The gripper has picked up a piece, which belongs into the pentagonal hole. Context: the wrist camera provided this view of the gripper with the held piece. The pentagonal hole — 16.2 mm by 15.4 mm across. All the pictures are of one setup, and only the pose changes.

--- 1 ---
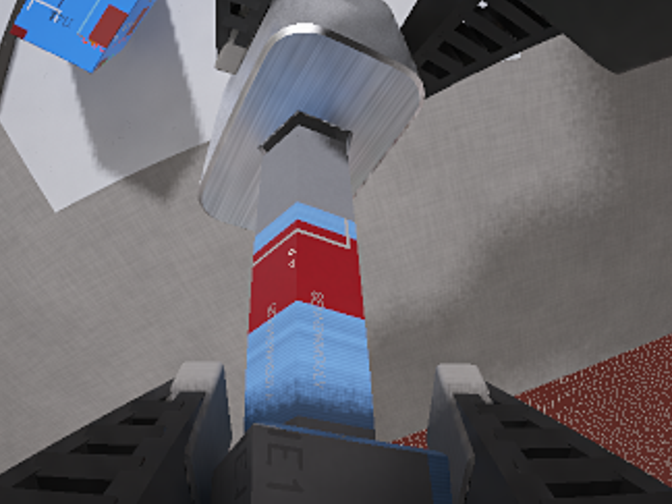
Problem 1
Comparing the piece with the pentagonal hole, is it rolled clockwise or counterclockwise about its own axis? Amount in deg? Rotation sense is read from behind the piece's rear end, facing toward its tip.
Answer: 0°

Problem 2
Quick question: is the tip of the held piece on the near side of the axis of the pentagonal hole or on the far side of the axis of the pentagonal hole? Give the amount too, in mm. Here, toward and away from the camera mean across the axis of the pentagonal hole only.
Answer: 0 mm

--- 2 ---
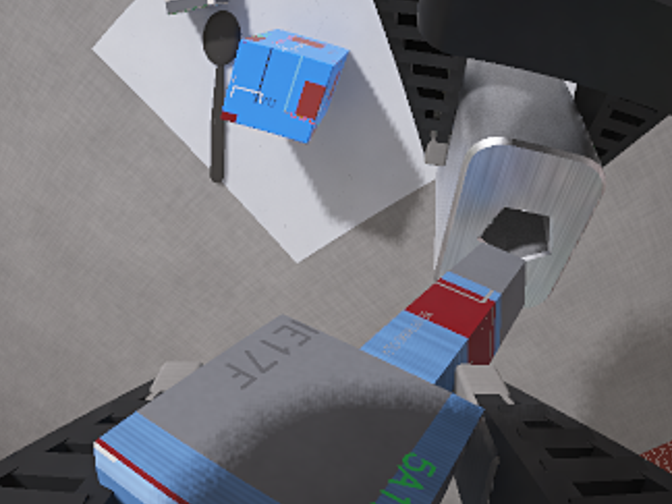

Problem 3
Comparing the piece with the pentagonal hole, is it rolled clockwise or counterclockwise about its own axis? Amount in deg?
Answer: 0°

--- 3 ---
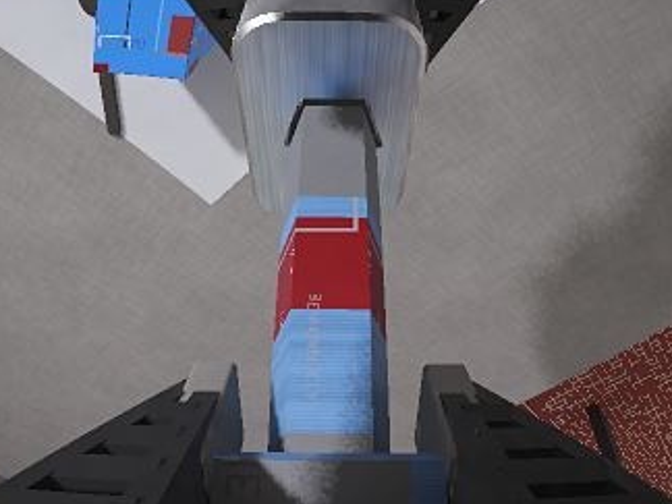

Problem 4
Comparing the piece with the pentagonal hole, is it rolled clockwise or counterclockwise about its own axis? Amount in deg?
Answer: 0°

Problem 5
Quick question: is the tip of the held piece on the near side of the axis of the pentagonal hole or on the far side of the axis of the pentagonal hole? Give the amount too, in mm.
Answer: 0 mm

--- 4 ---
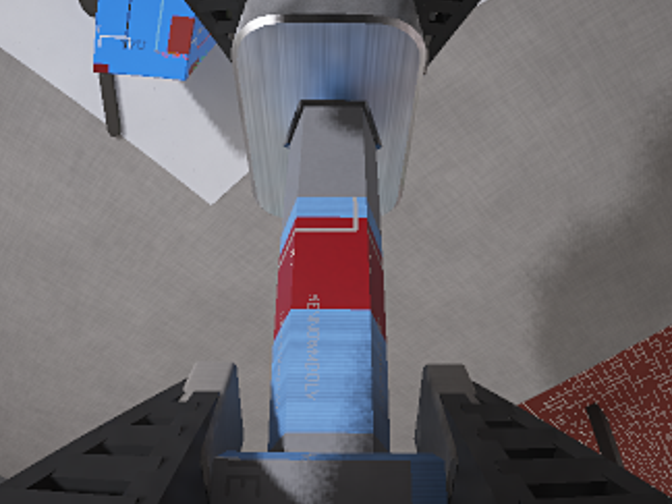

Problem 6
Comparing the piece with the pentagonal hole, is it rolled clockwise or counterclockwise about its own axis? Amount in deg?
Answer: 0°

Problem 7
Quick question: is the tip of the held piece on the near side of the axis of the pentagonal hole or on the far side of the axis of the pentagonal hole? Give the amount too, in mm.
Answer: 0 mm

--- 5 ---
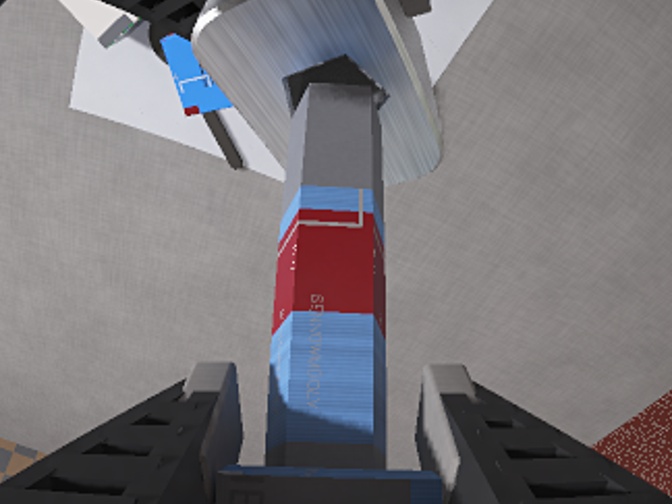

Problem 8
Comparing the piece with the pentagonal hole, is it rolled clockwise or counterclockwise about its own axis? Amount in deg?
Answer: Clockwise, 28°

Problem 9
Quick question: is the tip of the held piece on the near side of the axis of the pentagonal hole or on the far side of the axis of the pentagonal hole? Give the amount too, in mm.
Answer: Far side, 2 mm

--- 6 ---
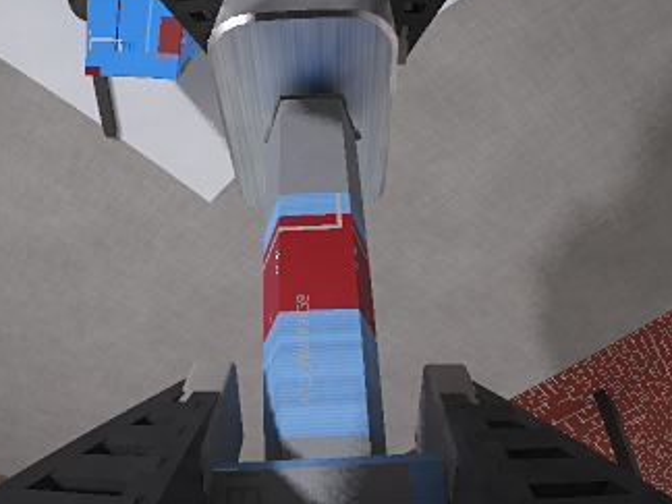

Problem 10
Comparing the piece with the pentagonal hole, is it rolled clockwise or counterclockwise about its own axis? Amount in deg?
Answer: Clockwise, 1°

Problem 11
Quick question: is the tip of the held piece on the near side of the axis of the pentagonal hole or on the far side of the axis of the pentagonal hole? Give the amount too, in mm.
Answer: Near side, 2 mm

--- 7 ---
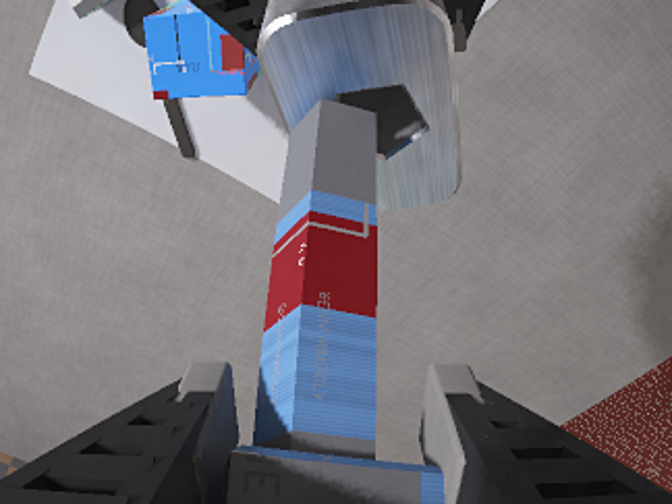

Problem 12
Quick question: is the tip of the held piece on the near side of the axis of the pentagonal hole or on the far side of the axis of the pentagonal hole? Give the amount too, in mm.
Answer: Far side, 1 mm

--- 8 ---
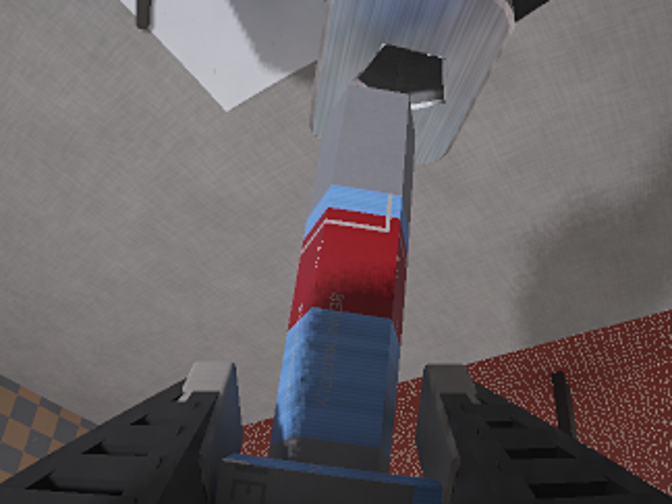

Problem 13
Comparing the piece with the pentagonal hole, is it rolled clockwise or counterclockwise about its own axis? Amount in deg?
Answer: Counterclockwise, 3°

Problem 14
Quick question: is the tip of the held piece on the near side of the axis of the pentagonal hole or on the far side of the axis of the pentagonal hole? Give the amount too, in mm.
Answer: Near side, 1 mm
